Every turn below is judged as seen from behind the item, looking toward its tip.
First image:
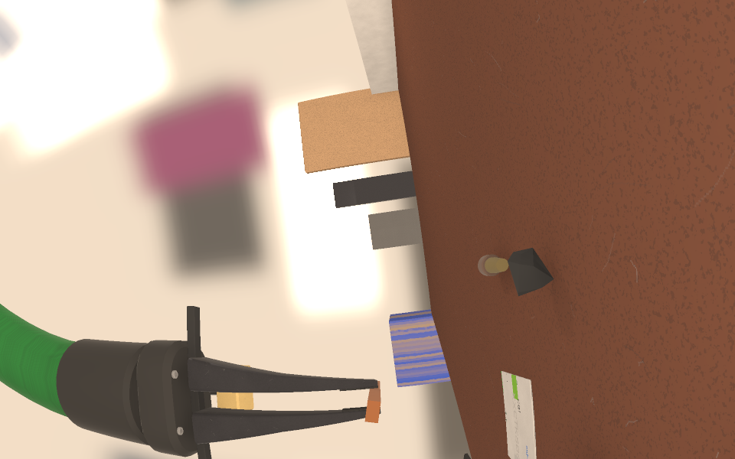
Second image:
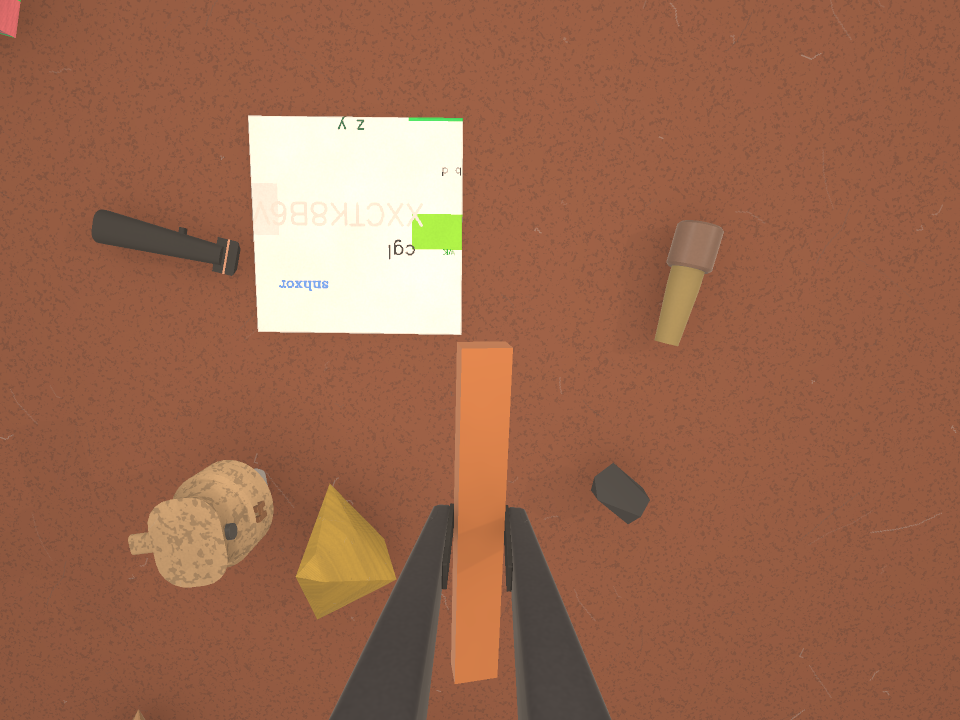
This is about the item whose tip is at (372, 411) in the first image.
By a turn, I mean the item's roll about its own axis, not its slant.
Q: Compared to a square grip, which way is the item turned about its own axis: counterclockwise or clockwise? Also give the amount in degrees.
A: 12.6° counterclockwise
